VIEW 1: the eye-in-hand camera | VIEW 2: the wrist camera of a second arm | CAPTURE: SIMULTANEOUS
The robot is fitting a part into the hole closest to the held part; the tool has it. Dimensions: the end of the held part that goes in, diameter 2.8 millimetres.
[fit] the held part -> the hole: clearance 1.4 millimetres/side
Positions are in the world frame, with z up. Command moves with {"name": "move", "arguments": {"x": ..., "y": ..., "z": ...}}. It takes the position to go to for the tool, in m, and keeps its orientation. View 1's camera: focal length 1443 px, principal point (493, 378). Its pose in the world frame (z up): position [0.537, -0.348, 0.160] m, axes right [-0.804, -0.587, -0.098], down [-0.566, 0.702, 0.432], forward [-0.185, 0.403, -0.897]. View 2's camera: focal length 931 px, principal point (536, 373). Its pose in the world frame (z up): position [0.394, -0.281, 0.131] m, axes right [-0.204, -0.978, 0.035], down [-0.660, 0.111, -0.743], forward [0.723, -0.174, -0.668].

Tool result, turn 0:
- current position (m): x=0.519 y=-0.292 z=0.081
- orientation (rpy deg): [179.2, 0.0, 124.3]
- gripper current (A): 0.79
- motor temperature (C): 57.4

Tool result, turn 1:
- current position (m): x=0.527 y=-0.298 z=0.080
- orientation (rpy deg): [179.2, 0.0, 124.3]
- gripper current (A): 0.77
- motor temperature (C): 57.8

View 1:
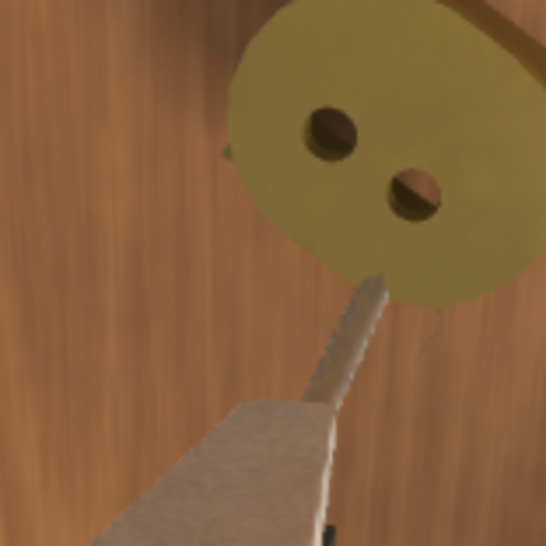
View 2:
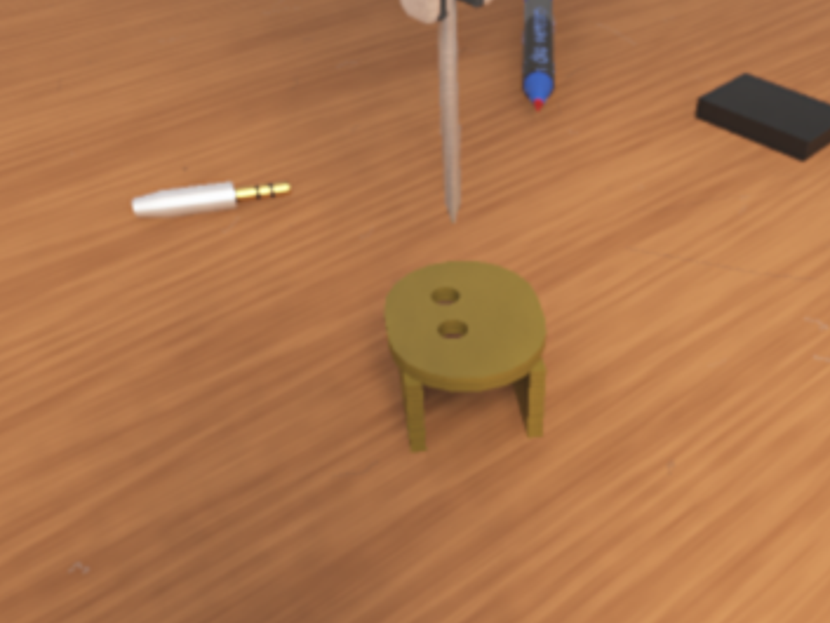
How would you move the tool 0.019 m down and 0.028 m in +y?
{"name": "move", "arguments": {"x": 0.527, "y": -0.270, "z": 0.061}}
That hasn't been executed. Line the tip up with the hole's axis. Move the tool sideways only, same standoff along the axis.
{"name": "move", "arguments": {"x": 0.527, "y": -0.297, "z": 0.080}}
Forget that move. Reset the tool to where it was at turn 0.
{"name": "move", "arguments": {"x": 0.519, "y": -0.292, "z": 0.081}}
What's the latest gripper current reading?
0.77 A
